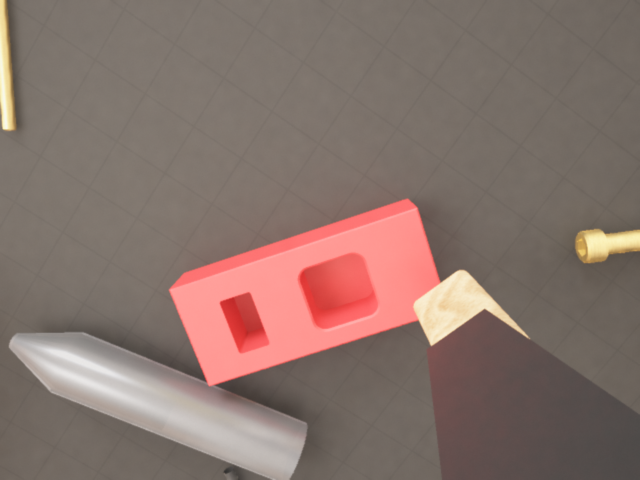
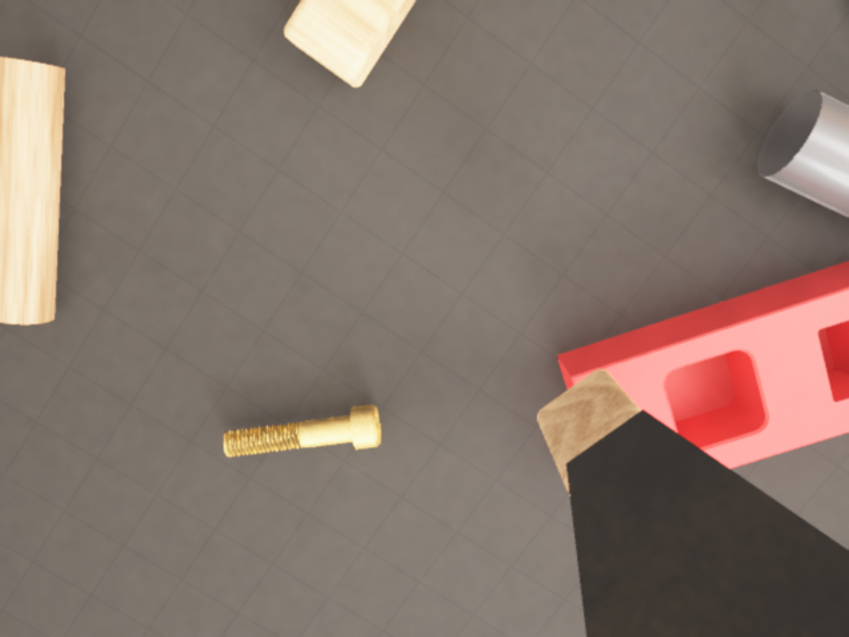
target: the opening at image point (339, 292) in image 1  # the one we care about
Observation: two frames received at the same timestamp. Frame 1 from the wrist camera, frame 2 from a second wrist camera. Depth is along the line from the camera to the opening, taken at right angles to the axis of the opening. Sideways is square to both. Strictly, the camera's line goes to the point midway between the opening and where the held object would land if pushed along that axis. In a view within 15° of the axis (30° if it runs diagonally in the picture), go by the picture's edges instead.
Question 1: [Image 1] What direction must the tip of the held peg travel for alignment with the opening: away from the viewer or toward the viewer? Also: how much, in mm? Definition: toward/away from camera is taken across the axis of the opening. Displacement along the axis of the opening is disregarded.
Toward, 15 mm
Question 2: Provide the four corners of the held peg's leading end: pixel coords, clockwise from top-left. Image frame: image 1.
(414, 304), (461, 270), (494, 314), (447, 346)
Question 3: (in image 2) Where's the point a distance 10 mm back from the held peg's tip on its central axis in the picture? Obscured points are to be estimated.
(600, 435)
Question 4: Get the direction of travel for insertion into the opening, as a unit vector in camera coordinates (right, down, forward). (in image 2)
[0.00, -0.21, 0.98]
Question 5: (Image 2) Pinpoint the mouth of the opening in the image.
(716, 401)
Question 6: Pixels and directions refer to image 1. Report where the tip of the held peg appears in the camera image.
(454, 309)
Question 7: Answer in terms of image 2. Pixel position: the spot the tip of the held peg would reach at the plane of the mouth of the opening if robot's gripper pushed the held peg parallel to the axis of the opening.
(578, 399)
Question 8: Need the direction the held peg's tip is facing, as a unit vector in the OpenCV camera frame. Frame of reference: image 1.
[0.00, -0.21, 0.98]
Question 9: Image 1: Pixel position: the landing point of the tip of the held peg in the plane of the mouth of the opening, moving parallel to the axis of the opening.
(443, 294)
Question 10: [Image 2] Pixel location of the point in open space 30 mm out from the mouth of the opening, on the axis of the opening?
(766, 443)
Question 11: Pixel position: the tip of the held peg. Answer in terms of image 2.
(591, 420)
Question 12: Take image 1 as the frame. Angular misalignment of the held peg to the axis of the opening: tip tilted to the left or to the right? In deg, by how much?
Right, 0.1°
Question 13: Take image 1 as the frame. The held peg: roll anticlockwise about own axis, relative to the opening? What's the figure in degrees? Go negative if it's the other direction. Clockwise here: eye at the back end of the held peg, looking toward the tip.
+19.1
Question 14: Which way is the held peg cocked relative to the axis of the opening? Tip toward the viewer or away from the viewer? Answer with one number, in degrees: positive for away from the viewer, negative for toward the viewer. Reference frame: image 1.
-0.2
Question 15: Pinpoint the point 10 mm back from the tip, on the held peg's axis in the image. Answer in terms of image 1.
(462, 320)
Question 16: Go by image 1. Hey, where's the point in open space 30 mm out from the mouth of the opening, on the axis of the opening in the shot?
(342, 322)
